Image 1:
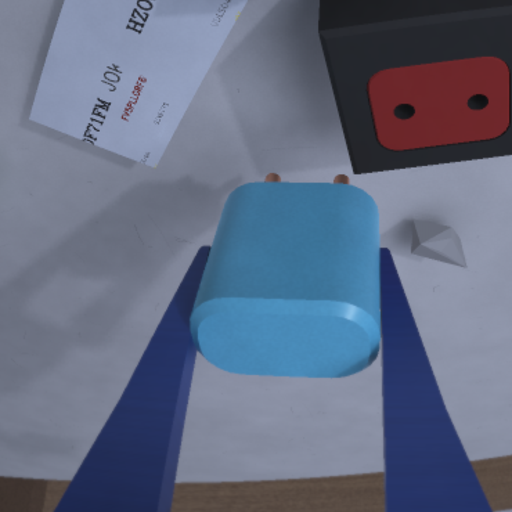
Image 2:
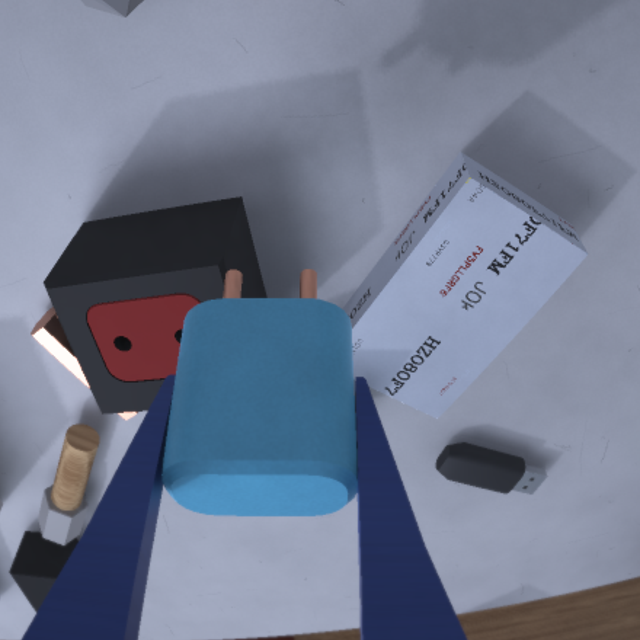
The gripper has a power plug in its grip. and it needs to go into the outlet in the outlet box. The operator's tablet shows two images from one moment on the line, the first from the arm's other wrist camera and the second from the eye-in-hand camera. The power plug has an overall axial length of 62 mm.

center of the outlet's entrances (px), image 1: [441, 106]
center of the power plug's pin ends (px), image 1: [307, 179]
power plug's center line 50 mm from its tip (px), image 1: [288, 306]
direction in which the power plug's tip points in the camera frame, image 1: [0.01, -0.53, 0.85]
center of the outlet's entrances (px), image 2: [153, 340]
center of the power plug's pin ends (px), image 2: [271, 273]
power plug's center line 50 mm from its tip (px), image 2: [261, 446]
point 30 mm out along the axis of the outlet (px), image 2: [126, 412]
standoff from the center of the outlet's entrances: 2 mm
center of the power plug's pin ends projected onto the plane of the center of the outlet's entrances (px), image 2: [272, 268]
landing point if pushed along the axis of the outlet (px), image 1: [307, 172]

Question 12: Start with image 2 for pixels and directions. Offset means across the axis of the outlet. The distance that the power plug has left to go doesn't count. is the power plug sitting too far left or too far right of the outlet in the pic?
too far right

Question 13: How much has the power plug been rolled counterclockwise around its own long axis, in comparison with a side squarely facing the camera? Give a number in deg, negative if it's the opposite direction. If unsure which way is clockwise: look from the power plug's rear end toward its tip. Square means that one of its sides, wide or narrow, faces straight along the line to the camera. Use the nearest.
6

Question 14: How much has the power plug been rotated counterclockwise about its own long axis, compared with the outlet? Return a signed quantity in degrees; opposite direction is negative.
-10

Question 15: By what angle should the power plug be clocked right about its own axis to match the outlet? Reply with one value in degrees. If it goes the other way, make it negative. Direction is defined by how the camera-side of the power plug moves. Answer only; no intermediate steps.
-10

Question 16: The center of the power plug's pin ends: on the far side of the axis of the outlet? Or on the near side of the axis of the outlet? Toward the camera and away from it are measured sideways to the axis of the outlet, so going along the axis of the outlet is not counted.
near side

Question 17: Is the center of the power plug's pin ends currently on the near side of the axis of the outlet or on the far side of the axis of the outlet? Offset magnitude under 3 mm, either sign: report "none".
near side

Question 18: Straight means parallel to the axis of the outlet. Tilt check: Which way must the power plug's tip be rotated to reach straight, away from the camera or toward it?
The tip must be rotated 13° away from the camera.

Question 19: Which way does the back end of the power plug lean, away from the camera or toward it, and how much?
Away from the camera, 13 degrees.

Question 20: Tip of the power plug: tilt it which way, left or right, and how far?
7° to the right

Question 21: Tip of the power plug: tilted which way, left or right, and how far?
7° to the left
